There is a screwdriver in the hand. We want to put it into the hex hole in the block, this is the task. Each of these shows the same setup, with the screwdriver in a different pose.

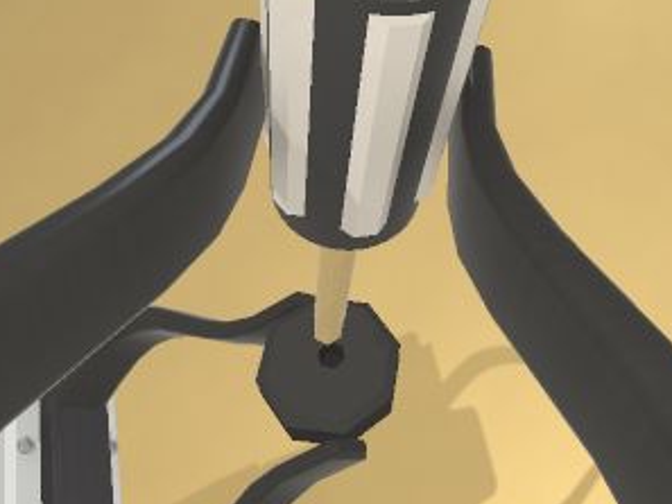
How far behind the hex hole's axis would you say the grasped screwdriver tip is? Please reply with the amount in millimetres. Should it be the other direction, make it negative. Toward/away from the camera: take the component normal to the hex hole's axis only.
-0.1

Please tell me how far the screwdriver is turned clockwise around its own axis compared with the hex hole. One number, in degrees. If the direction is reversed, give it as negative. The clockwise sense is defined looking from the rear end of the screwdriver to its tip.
10.0
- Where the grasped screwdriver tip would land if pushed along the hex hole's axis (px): (331, 355)
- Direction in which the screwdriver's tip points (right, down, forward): [-0.21, 0.54, 0.82]

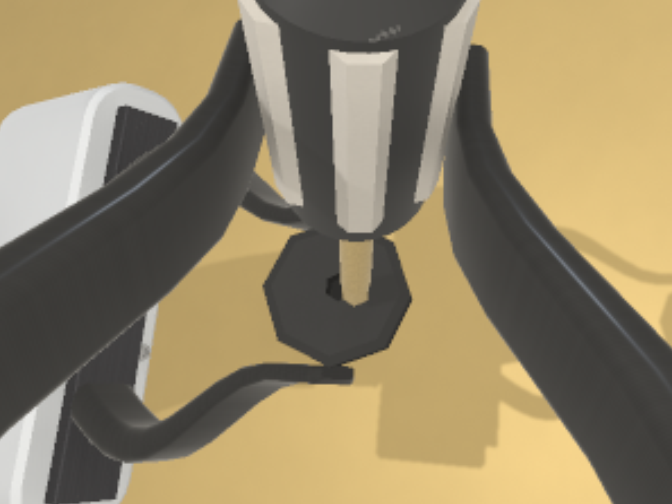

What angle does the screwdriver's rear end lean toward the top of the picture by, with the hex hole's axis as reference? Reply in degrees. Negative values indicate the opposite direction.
11.5

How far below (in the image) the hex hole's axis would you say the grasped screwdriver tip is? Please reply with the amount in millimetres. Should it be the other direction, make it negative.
1.8

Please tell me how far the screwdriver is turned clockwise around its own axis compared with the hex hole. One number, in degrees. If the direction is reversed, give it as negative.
0.0
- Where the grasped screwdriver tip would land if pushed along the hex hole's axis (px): (356, 294)
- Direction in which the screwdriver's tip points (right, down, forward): [-0.14, 0.44, 0.88]

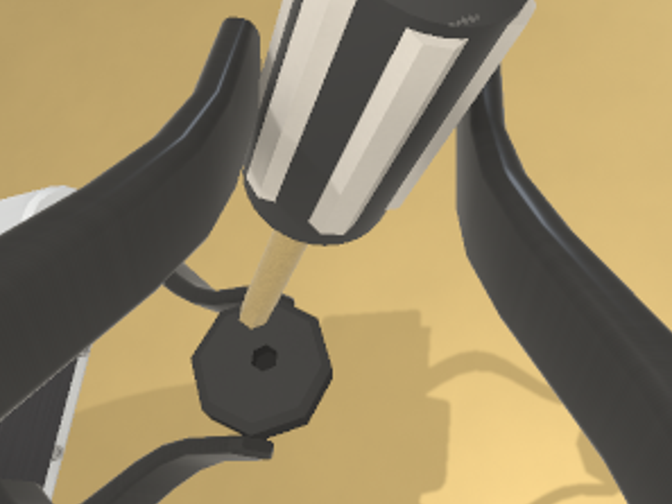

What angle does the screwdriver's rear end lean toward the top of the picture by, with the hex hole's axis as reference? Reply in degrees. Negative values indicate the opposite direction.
4.5

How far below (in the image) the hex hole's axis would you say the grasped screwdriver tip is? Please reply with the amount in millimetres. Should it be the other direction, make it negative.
-2.8

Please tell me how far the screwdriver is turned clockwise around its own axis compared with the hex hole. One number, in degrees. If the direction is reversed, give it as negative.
0.0
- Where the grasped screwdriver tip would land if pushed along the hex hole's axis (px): (266, 347)
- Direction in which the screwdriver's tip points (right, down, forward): [-0.39, 0.49, 0.78]

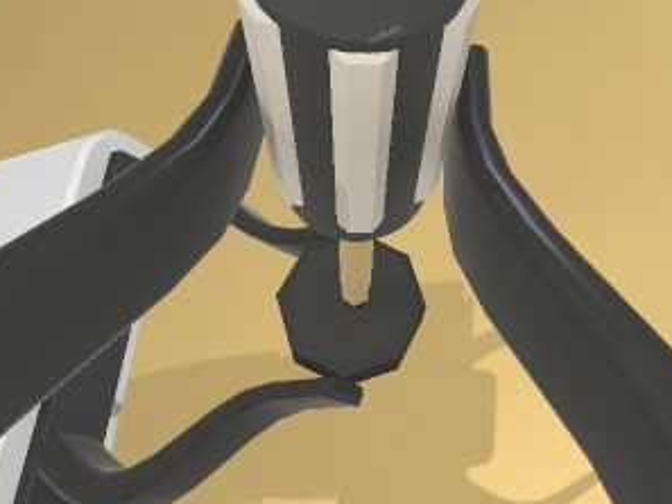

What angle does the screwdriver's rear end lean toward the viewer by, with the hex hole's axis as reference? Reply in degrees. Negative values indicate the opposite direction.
0.0

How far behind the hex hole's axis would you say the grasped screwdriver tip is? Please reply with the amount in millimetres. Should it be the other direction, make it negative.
0.0

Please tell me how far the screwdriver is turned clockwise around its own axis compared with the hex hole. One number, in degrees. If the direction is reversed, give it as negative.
0.0
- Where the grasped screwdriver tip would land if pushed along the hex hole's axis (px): (355, 295)
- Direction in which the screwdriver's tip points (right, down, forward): [-0.14, 0.44, 0.88]

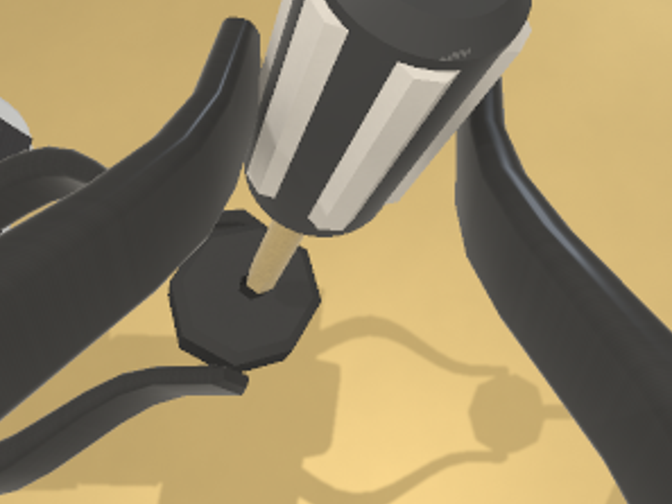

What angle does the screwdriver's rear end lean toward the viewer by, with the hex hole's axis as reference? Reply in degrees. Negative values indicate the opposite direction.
0.2

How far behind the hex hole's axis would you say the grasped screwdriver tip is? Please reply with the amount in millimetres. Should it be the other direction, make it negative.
-1.0

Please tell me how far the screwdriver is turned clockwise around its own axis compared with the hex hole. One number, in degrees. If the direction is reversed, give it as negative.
0.0
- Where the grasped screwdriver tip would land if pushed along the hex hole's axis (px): (255, 291)
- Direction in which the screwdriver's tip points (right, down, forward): [-0.38, 0.40, 0.83]

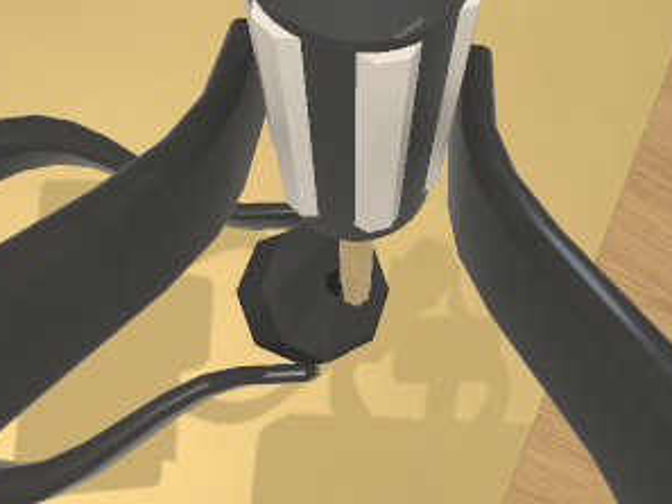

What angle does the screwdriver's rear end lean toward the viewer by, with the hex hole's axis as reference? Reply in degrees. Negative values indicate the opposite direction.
29.7

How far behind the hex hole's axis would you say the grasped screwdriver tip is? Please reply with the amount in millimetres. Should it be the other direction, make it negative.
-0.8

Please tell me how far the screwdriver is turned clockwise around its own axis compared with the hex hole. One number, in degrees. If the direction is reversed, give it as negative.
-2.8
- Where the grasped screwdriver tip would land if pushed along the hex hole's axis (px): (336, 296)
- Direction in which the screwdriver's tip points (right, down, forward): [-0.14, 0.44, 0.88]

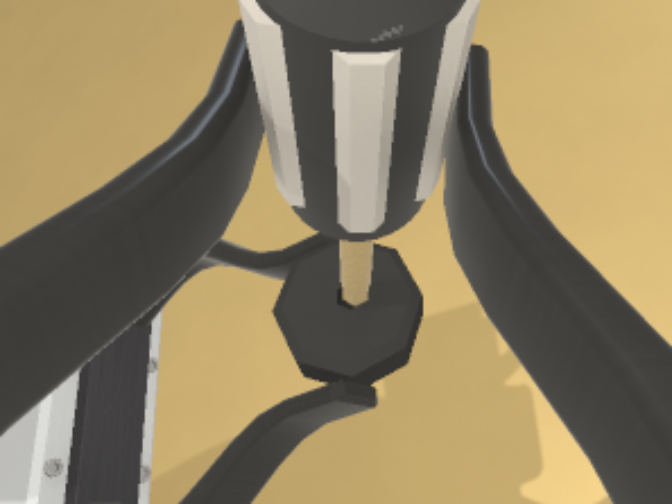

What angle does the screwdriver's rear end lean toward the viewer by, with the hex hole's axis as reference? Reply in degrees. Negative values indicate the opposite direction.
6.0

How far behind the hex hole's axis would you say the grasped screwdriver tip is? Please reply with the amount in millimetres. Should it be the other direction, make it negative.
-0.7

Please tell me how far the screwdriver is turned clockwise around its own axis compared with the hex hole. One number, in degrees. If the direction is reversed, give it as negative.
8.3
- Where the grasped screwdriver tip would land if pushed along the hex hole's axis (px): (356, 296)
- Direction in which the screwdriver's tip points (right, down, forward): [-0.14, 0.44, 0.88]
